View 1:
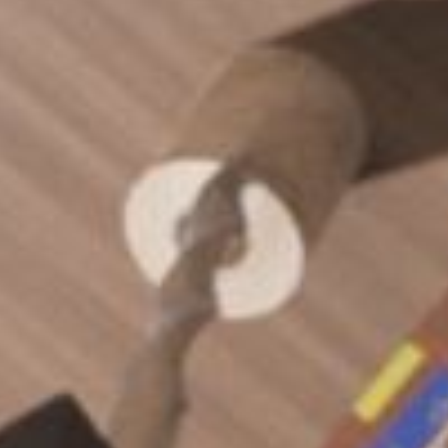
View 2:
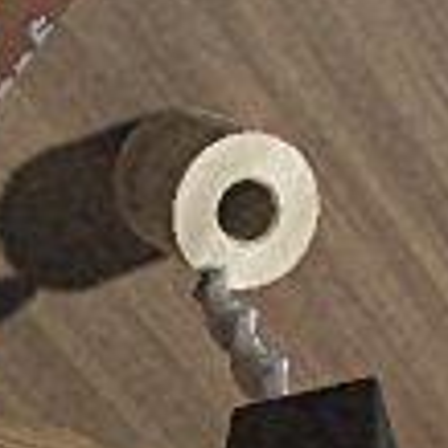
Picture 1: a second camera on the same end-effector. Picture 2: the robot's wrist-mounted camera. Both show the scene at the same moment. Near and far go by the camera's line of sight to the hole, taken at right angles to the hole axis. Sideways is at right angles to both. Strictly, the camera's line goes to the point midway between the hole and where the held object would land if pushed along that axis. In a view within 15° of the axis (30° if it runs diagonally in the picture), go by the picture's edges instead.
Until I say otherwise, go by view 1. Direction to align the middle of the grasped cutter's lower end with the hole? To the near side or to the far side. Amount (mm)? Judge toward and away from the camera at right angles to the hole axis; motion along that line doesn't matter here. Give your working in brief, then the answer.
View 1: leading end at (236, 173), hole at (212, 241)
View 2: leading end at (211, 283), hole at (247, 212)
Let g be the gap along the axis, d the offset away from view 1's camera, and s the offset to the right in view 1
s ≈ -1.7 mm
In view 1 it looks -8.0 mm out along the axis: 0.66 g + 0.75 d = -8.0
In view 2 it looks 11.5 mm across the axis (down is positive): -0.98 d - 0.22 s = 11.5
Solving: g = 0.8 mm, d = -11.4 mm
So: Far side, 11.4 mm

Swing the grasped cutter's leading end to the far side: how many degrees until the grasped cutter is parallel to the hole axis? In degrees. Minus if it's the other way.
-11

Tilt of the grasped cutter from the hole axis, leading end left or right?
Left
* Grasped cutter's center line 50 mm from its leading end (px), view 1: (146, 420)
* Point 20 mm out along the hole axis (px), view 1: (151, 343)
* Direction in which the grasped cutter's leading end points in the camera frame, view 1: [0.23, -0.62, 0.75]
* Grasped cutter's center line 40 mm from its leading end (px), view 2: (273, 392)
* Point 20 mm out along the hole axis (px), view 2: (308, 242)
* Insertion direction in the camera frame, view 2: [-0.45, -0.36, 0.82]
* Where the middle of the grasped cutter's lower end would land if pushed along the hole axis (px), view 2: (209, 281)
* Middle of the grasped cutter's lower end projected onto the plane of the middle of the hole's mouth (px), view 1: (238, 169)

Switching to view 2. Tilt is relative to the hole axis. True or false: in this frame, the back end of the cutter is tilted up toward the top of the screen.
False

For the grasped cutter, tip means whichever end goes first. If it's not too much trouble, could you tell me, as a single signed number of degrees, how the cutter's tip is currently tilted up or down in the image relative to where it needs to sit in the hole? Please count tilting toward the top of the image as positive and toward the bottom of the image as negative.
+10°
